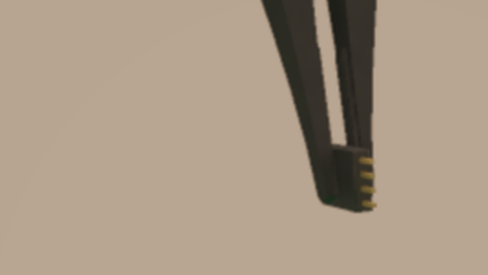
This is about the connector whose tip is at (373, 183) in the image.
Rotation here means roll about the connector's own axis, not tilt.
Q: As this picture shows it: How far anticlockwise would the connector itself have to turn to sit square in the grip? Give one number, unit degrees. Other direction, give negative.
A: -7
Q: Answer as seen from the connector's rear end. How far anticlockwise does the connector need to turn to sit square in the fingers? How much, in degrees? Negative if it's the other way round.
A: 7
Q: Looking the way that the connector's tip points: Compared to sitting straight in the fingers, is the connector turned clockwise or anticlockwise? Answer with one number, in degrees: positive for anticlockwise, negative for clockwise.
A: -7
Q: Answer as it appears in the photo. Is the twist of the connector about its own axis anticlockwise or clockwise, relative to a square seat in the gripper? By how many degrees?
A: 7° anticlockwise
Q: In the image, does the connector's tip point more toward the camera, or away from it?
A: toward
